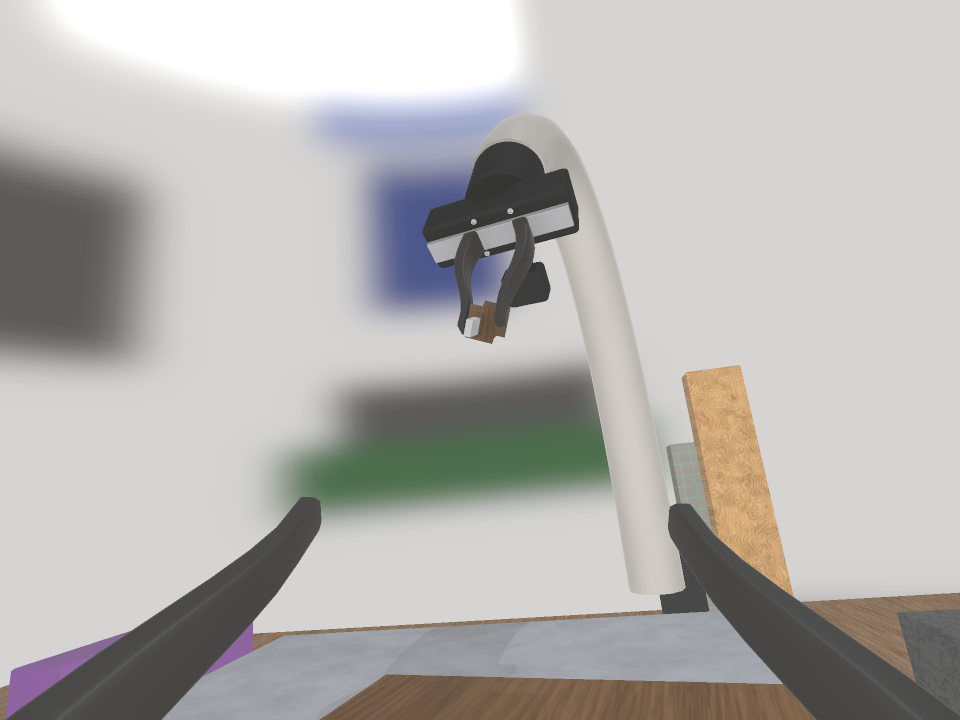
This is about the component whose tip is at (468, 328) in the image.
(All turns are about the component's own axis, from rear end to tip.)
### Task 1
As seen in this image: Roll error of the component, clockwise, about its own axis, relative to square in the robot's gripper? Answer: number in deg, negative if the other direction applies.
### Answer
25
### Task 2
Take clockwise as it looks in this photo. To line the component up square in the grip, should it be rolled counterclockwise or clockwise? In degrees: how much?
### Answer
counterclockwise, 25°
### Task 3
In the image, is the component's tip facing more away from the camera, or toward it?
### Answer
toward
